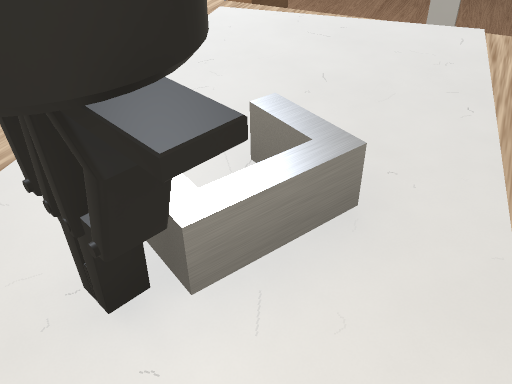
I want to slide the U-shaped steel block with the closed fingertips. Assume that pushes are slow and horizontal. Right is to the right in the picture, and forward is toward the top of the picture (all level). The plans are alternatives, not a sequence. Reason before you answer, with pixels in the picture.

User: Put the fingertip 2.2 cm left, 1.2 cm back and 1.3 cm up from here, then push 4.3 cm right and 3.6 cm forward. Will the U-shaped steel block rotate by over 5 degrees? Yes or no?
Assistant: Center of mass: (249, 186)
Path: (33, 287) to (177, 215)
The line of the push goes through the center of mass.
That leaves almost no lever to turn it.
Answer: No

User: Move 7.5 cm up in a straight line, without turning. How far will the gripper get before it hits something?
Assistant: Path of the gripper's tip: (117, 286) to (65, 98)
Height above the table: 0.7 cm to 8.2 cm
Nothing is in the way.
Answer: All the way

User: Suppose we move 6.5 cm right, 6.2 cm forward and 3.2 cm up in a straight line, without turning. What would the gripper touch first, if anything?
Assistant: Path of the gripper's tip: (117, 286) to (288, 124)
Height above the table: 0.7 cm to 3.9 cm
After 1.2 cm, a finger hits the U-shaped steel block at (175, 221).
Answer: The U-shaped steel block
